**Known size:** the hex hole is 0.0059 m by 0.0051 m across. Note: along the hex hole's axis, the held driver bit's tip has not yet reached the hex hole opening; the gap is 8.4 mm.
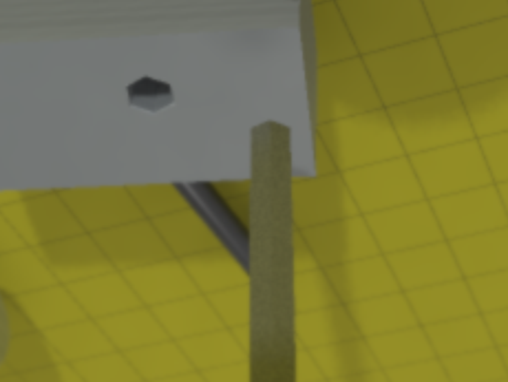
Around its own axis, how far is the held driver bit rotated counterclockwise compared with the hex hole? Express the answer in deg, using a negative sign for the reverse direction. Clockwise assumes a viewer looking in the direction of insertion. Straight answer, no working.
-5

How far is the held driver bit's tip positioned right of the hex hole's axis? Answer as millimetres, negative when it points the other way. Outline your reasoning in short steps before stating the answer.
Tip at (270,133), hex hole at (150,96)
Gap along the axis ≈ 8.4 mm
Pushed straight in, it lands at (272,80)
Its miss has a component of 120.9 px right
Scale that way ≈ 8.75 px/mm
Offset = 120.9 / 8.75 = 13.8 mm
Final answer: 13.8

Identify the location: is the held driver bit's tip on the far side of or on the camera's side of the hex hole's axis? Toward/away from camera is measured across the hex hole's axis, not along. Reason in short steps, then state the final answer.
Tip at (270,133), hex hole at (150,96)
Gap along the axis ≈ 8.4 mm
Pushed straight in, it lands at (272,80)
Its miss has a component of 26.5 px towards the camera
Scale that way ≈ 6.24 px/mm
Offset = 26.5 / 6.24 = 4.2 mm
Final answer: Camera's side

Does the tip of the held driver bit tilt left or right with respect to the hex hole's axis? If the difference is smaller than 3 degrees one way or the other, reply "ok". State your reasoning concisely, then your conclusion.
Tip at (270,133)
20 mm back along its center line: (271,278)
If it were straight, that would be at (264,279)
The difference has a component of 7.0 px right
At about 10.01 px/mm, that's 7.0 / 10.01 = 0.7 mm
Its rear end leans asin(0.7 / 20) = 2° that way, so its tip points left
Final answer: ok

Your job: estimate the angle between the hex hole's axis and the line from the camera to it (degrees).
45

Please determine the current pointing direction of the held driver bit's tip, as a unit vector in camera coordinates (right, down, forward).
[-0.02, -0.77, 0.64]
